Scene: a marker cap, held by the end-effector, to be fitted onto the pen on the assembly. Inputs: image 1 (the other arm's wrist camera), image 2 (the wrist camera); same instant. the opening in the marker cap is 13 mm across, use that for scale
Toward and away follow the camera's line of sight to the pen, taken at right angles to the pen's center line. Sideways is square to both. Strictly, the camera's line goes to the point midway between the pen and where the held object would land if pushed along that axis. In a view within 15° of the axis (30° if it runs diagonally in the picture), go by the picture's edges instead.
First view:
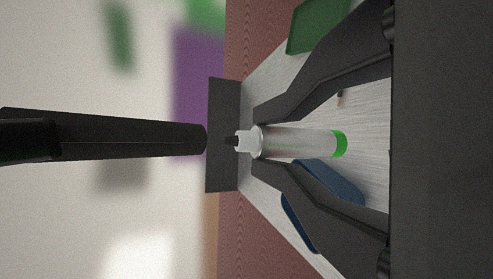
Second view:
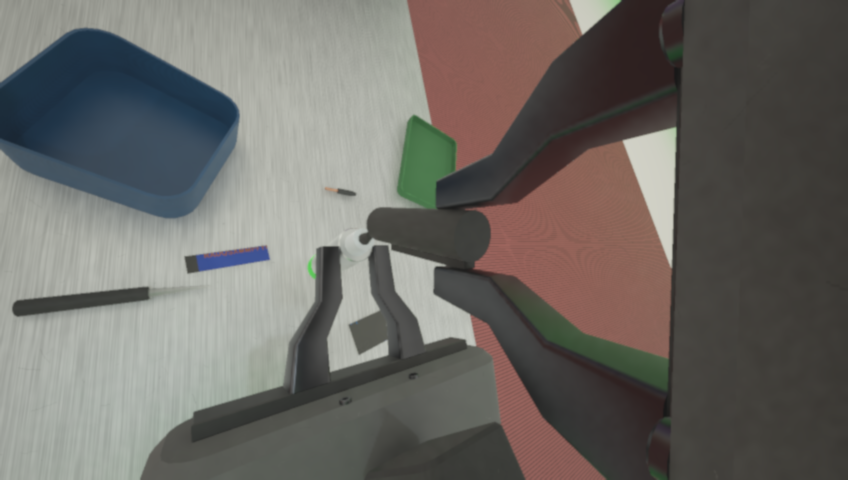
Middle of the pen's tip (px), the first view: [224, 140]
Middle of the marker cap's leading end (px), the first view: [199, 139]
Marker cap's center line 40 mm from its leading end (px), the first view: [86, 137]
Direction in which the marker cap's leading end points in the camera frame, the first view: [0.73, 0.02, 0.68]
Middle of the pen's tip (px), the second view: [369, 235]
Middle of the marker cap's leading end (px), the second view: [381, 224]
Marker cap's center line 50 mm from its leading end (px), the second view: [460, 234]
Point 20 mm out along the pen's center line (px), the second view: [390, 221]
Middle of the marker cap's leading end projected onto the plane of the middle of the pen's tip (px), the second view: [369, 232]
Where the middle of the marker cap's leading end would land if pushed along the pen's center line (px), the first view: [223, 140]
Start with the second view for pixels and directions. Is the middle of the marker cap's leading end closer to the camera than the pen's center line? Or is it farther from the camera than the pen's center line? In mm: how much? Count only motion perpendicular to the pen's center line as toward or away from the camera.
Farther, 0.9 mm
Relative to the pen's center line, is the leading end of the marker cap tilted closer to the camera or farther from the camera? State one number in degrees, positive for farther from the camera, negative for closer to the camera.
12
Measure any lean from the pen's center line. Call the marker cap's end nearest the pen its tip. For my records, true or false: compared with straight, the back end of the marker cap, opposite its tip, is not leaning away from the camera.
True
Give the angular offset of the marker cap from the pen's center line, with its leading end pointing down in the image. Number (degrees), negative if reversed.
-19
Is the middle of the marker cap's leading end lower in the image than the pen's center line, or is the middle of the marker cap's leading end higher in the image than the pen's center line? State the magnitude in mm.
Higher, 1.2 mm
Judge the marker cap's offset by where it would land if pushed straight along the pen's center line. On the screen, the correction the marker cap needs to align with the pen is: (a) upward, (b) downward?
(b) downward
